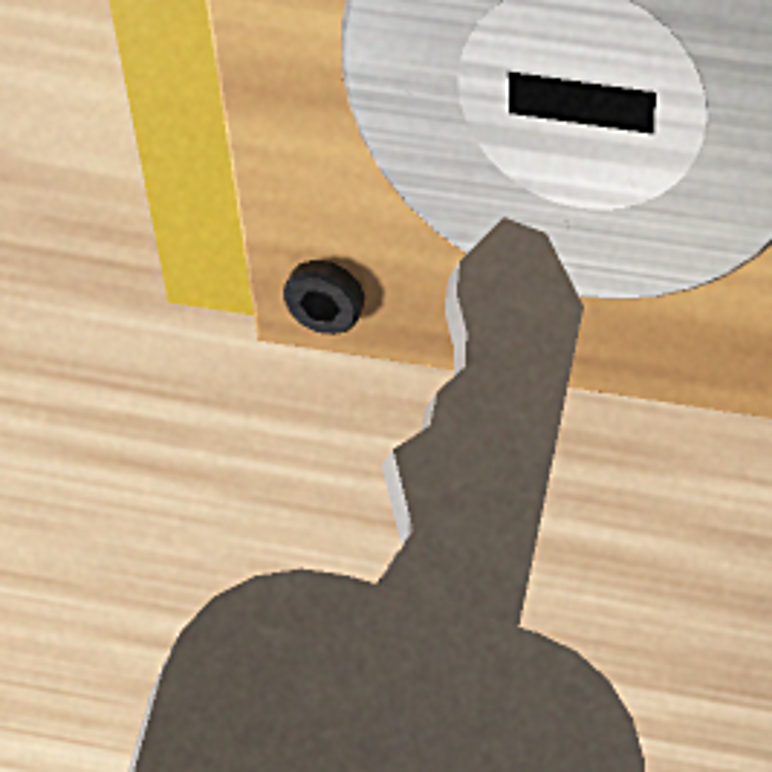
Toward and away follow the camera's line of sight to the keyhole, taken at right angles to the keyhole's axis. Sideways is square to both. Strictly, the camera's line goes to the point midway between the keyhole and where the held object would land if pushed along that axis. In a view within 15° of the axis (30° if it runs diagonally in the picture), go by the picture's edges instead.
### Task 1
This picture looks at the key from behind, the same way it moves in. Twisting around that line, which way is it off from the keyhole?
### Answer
Clockwise.
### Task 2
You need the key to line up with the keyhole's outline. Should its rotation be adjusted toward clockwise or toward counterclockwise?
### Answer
It should be adjusted toward counterclockwise.
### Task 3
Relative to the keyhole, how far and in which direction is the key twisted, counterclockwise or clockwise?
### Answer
It's twisted 24.2° clockwise.
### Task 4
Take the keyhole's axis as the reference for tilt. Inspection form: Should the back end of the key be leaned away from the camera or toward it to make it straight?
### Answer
The back end should be leaned 18.3° toward the camera.
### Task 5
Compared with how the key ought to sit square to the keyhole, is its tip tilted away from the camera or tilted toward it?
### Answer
Toward it
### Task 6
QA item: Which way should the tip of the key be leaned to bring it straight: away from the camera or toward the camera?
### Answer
The tip should be leaned 18.3° away from the camera.
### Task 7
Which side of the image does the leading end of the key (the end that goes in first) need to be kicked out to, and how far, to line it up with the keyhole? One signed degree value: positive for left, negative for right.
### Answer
-6.9°
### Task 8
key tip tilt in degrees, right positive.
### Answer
-6.9
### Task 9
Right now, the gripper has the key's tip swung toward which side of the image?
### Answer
Left
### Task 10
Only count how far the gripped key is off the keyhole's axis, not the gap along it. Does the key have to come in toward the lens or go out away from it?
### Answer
out
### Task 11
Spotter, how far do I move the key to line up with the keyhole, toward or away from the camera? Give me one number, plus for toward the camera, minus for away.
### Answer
-1 mm
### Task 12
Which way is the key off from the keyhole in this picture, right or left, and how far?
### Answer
Left, 1 mm
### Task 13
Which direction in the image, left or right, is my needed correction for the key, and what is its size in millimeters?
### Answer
Right, 1 mm
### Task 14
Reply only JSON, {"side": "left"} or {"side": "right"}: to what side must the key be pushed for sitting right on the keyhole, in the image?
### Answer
{"side": "right"}
